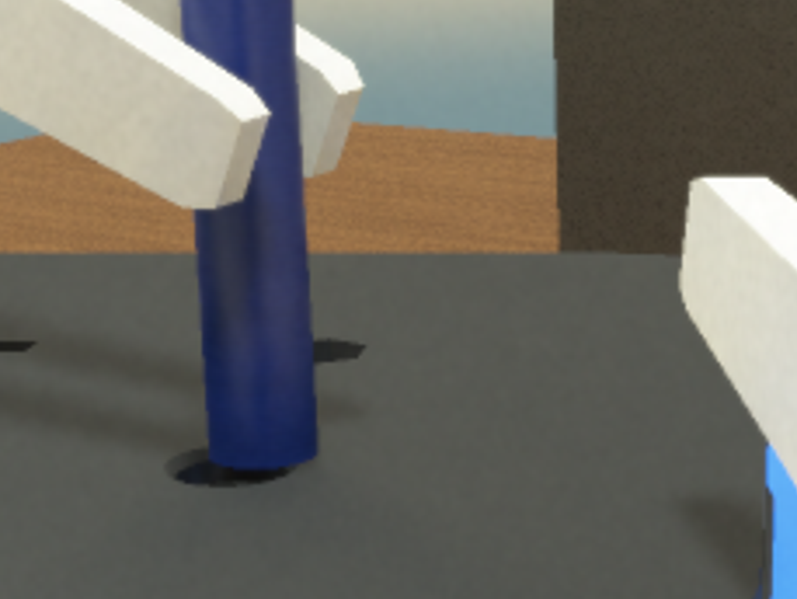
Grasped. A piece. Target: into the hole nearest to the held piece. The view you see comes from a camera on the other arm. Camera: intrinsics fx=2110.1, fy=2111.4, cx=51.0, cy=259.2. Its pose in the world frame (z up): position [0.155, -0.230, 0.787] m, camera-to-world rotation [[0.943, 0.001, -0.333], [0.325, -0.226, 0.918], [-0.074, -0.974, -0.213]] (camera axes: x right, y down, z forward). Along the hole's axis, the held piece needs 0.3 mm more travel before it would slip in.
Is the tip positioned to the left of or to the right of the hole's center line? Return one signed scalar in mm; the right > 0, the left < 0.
2.1

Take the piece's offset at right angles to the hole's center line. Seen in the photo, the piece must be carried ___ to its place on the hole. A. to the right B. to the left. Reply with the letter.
B

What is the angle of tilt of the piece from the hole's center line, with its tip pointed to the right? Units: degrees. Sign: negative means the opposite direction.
0

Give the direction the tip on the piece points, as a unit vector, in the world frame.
[0.02, -0.05, -1.00]

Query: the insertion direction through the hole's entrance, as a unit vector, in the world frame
[0.00, 0.00, -1.00]

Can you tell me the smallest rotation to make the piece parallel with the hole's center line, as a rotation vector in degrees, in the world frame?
[3, 1, 0]

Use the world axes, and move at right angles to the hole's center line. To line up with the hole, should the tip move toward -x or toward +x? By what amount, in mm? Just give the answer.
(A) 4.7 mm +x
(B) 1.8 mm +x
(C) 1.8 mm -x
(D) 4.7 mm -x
C

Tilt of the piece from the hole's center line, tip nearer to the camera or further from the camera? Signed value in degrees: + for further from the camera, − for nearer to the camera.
-3

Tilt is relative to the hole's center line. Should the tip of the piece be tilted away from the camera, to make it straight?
Yes

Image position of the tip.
x=263, y=454

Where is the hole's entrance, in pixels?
x=231, y=465

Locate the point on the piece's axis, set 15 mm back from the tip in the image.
x=249, y=215

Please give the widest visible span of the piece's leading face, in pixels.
109

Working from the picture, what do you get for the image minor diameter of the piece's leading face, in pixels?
28

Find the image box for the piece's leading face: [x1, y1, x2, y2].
[209, 440, 318, 468]

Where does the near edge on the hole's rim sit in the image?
x=231, y=483

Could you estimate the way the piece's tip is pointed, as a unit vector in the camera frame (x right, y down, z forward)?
[0.07, 0.98, 0.16]

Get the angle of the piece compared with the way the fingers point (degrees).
63

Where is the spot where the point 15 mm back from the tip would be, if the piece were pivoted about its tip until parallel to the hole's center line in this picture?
x=250, y=218

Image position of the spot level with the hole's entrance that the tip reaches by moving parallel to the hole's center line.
x=264, y=459
